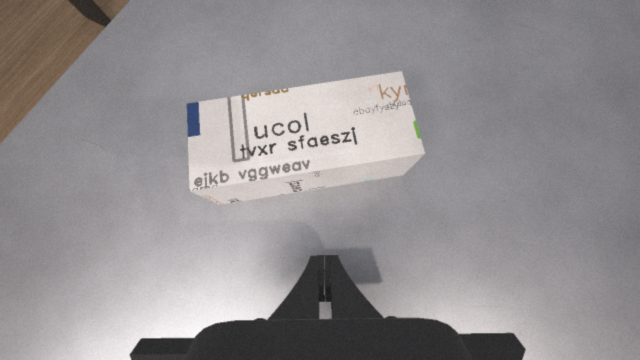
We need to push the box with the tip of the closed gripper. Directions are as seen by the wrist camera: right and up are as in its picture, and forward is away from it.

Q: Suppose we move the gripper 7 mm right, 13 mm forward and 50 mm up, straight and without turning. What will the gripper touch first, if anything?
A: The box

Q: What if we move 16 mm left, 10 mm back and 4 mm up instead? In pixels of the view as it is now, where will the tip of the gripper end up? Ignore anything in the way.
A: (286, 259)

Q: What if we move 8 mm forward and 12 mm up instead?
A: (324, 231)
